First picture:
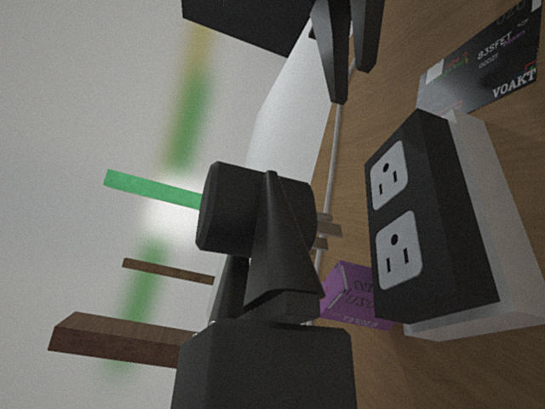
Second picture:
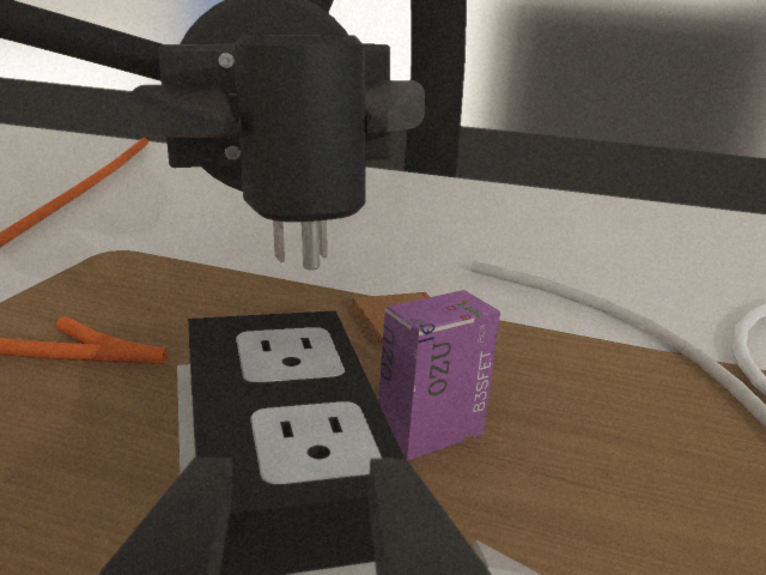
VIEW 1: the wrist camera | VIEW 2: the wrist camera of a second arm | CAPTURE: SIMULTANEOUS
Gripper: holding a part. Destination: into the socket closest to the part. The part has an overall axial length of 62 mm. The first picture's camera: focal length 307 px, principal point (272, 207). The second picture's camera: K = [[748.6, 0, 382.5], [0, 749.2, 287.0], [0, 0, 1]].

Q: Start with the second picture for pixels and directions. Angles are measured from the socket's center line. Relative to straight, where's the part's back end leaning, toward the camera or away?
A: It's leaning away from the camera.
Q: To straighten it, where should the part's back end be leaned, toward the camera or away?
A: It should be leaned toward the camera.
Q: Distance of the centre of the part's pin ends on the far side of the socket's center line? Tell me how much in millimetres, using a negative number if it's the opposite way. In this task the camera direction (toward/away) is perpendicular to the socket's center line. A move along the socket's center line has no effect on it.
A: -4.2
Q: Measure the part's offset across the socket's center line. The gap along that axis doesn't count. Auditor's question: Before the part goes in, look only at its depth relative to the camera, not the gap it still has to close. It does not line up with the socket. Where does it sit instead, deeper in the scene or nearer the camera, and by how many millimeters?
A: Nearer the camera, 4.2 mm
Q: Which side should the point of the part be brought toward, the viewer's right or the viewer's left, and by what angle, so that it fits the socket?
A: The viewer's left, 3°
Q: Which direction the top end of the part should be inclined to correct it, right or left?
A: It should be inclined to the right.
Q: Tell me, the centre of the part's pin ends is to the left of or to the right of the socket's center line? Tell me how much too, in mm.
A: 4.5 mm right
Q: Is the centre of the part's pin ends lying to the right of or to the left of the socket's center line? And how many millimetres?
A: 4.5 mm right
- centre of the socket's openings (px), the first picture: (395, 250)
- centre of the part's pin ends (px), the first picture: (332, 229)
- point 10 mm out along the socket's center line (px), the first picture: (377, 245)
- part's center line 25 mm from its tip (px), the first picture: (284, 219)
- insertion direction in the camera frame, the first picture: [0.94, 0.25, 0.21]
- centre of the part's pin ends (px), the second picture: (305, 262)
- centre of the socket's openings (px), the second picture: (288, 352)
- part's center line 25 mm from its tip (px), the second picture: (302, 175)
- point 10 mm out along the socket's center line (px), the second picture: (289, 323)
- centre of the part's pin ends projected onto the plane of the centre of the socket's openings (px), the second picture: (303, 359)
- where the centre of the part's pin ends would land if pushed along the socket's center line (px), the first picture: (389, 244)
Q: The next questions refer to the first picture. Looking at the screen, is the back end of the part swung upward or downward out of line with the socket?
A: downward
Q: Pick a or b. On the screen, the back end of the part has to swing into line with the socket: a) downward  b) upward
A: b
